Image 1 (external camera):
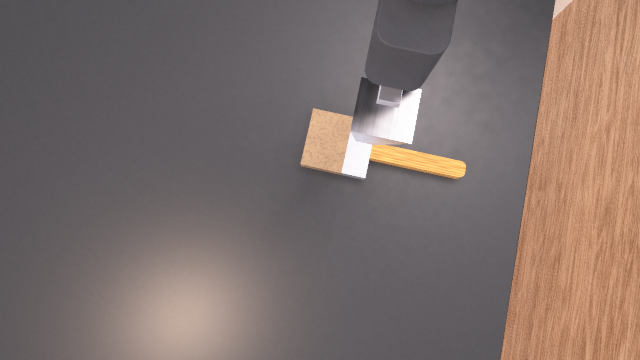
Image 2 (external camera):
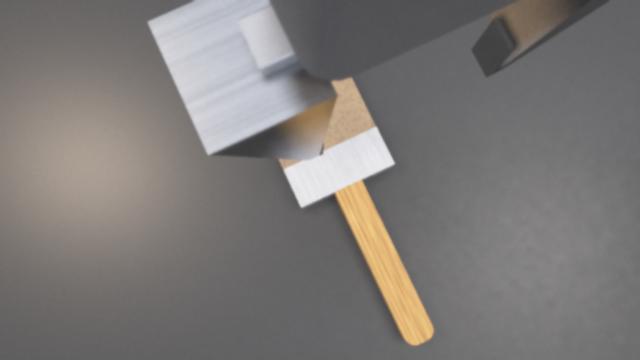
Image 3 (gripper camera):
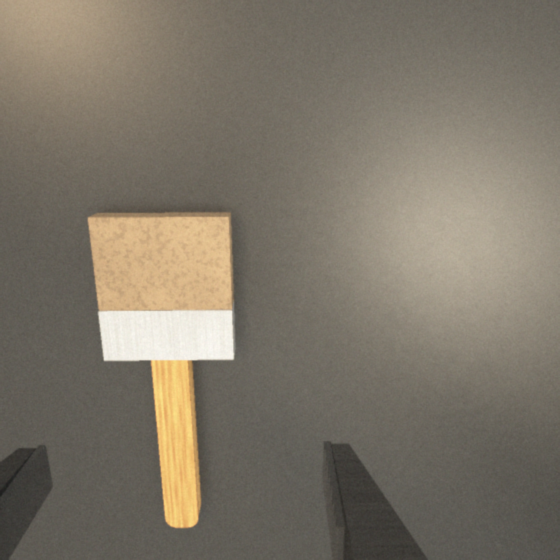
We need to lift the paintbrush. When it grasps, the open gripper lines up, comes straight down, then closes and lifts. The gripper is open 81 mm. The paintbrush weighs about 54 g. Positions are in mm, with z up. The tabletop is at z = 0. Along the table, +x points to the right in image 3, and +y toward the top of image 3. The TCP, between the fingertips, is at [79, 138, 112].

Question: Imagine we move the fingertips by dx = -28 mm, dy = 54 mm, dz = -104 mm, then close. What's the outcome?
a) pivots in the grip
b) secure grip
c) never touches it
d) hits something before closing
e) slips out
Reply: b
